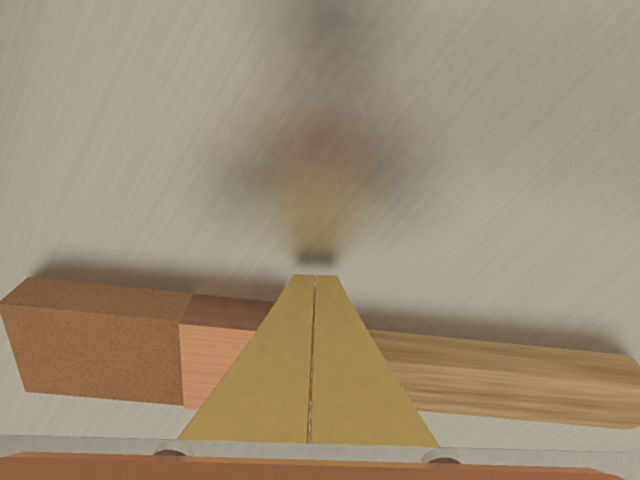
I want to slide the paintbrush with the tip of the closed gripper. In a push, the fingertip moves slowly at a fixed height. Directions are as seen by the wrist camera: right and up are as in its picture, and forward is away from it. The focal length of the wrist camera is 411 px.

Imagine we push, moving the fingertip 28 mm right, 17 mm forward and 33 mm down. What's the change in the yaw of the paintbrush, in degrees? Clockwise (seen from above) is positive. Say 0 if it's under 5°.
12

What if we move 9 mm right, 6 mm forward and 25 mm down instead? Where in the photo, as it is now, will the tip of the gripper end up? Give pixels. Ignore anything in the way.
[350, 370]

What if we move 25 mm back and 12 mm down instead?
[313, 354]
